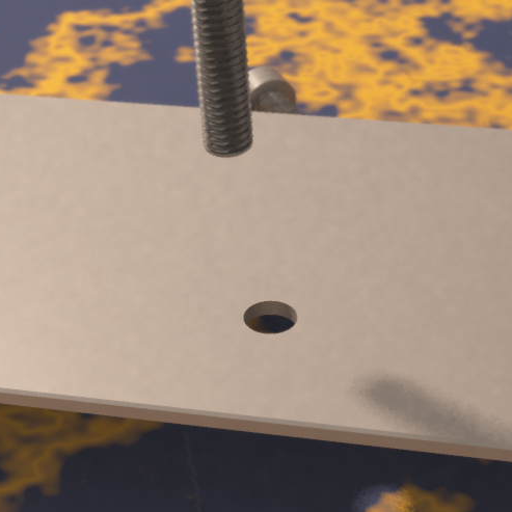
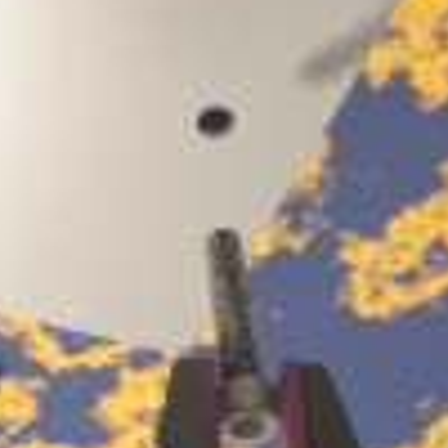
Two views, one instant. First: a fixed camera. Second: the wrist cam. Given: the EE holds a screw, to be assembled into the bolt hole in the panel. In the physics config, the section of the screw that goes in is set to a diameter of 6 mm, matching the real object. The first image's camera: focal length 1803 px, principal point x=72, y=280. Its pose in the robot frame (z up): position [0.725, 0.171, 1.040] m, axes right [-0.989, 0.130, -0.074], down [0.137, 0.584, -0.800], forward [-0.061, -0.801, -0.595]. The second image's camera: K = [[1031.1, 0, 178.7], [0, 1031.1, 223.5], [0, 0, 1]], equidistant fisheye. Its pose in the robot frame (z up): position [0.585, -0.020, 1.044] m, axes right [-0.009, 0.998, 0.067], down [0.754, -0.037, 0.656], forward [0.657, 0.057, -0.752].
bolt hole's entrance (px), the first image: x=270, y=317
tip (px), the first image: x=228, y=144
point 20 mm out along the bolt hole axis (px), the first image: x=268, y=183
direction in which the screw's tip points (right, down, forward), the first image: [0.12, 0.79, 0.60]
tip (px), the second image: x=222, y=240
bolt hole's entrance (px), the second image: x=215, y=122
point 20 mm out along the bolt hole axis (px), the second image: x=227, y=195
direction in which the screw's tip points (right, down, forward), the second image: [-0.07, -0.69, 0.72]
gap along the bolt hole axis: 25 mm
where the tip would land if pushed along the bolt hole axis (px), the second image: x=207, y=143
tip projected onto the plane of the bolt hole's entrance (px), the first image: x=232, y=316

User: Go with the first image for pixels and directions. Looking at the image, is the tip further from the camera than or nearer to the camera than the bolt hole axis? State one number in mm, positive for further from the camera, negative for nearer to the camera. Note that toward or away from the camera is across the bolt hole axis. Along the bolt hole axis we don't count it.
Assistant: 0

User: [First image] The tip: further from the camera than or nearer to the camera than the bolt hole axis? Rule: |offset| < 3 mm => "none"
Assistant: none

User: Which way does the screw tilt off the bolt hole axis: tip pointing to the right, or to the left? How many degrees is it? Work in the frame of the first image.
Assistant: right, 2 degrees

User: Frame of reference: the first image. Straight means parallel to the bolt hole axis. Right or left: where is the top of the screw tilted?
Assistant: left

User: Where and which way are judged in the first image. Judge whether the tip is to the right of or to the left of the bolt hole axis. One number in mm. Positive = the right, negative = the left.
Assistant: -5

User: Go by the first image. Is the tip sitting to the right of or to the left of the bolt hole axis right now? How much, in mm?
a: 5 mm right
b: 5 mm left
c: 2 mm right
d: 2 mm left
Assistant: b

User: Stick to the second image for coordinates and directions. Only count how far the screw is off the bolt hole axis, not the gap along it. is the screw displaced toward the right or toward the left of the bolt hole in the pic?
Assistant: toward the left
